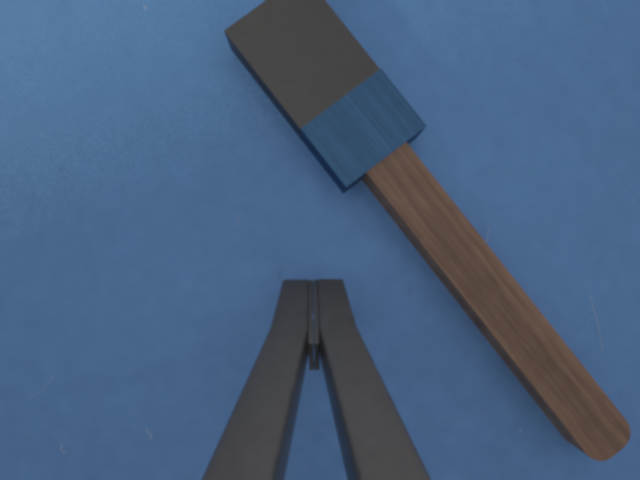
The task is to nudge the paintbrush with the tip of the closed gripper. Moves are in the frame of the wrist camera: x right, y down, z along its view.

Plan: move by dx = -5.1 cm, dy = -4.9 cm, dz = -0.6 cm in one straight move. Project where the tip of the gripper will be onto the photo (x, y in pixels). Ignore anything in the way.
[161, 148]

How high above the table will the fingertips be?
1.7 cm

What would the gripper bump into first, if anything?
Nothing

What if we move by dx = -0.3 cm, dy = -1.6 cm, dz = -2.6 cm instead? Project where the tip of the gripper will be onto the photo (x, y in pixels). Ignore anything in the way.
[301, 246]
